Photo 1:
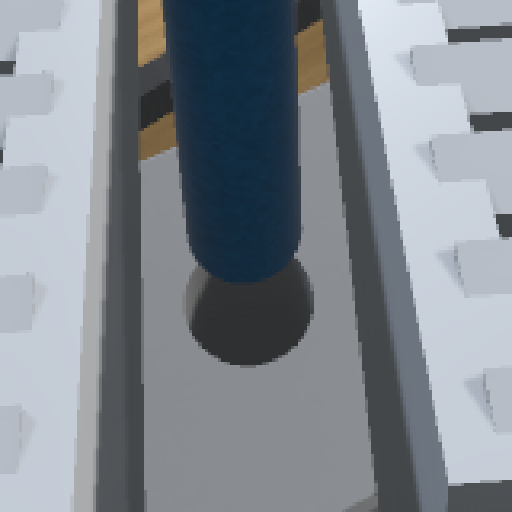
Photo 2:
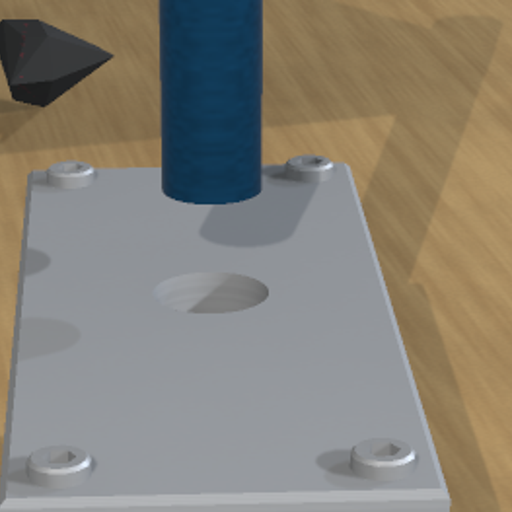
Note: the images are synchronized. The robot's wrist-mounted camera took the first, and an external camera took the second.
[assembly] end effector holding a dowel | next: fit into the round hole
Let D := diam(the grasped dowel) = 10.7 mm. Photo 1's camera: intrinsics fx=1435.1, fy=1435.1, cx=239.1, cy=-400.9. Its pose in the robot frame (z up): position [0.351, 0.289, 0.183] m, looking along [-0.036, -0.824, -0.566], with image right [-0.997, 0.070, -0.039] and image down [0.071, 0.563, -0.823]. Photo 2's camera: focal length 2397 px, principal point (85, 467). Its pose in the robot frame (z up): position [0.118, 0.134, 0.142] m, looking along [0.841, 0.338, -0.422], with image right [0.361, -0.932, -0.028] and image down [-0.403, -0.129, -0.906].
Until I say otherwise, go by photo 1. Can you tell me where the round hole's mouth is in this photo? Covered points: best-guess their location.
(248, 300)
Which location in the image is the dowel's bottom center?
(244, 228)
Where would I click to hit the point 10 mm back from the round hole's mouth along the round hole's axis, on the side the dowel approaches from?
(244, 241)
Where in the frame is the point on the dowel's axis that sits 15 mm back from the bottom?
(237, 129)
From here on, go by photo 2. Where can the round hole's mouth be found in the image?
(210, 292)
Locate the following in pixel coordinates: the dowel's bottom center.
(212, 188)
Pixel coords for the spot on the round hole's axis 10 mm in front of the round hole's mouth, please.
(210, 205)
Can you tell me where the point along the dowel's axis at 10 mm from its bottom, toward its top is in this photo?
(211, 97)
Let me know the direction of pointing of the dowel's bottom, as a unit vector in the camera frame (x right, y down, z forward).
[0.03, 0.91, 0.42]
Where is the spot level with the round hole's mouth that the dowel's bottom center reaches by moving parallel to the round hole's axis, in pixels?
(212, 292)
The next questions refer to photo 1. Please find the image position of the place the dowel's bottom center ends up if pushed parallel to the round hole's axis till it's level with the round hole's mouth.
(248, 298)
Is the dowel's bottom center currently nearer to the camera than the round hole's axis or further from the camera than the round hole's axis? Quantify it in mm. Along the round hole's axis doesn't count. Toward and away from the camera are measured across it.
0.2 mm further
